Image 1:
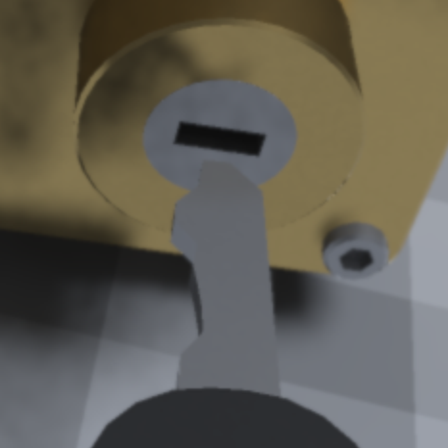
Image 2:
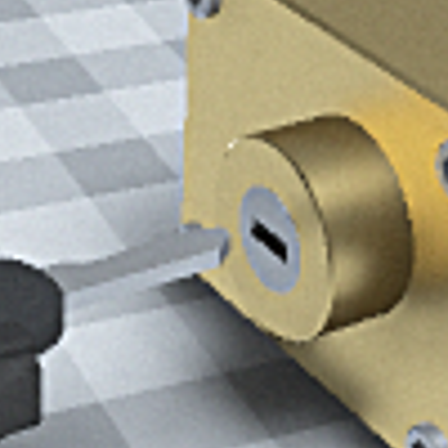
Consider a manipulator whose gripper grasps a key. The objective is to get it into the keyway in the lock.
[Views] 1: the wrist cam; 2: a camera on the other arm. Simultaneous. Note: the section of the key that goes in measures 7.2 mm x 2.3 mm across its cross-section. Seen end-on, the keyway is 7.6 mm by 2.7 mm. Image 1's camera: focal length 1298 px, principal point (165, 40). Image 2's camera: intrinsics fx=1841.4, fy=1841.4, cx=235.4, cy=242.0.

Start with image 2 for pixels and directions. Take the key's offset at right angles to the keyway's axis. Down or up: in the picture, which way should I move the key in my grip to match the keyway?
down
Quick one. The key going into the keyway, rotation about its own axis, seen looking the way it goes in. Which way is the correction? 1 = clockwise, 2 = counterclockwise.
1
